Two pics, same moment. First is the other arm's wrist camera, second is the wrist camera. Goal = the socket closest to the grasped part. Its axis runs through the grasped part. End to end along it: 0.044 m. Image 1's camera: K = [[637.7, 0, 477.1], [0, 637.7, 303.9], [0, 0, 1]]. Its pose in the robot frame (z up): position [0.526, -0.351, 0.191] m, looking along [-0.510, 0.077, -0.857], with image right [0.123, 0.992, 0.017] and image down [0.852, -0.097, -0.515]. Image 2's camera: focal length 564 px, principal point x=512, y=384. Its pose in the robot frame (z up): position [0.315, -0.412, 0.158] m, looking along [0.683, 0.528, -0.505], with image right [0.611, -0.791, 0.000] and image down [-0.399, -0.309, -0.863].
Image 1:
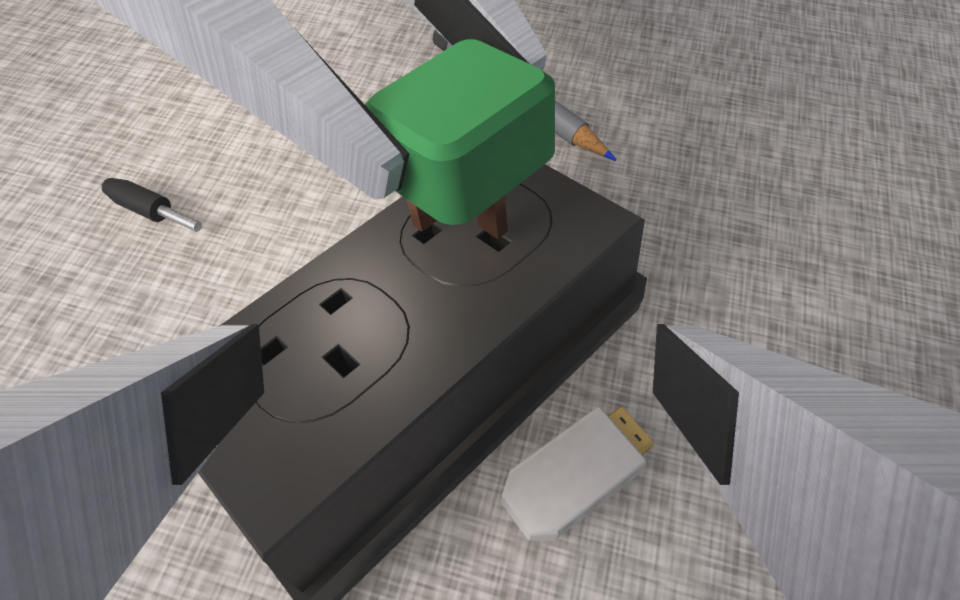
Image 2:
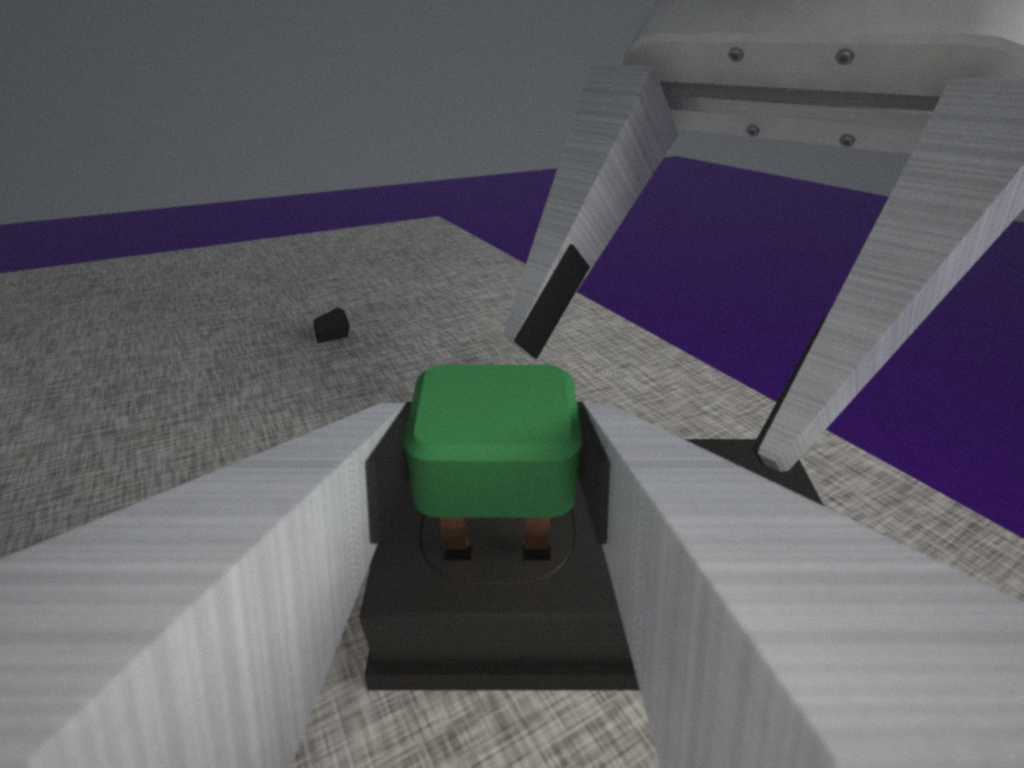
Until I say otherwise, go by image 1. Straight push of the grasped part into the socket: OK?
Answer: Yes. It's lined up and straight, so slide it straight in.
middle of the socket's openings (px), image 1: x=475, y=226
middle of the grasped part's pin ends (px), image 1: x=475, y=218
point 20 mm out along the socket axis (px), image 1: x=468, y=175
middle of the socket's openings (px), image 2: x=497, y=523
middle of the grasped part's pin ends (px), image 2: x=496, y=515
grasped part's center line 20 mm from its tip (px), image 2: x=495, y=468
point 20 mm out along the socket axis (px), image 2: x=496, y=477
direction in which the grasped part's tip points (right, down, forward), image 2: [0.00, 0.77, 0.64]
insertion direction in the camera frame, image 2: [0.00, 0.77, 0.64]
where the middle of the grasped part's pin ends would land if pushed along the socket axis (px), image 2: x=497, y=523
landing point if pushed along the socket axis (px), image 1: x=476, y=226
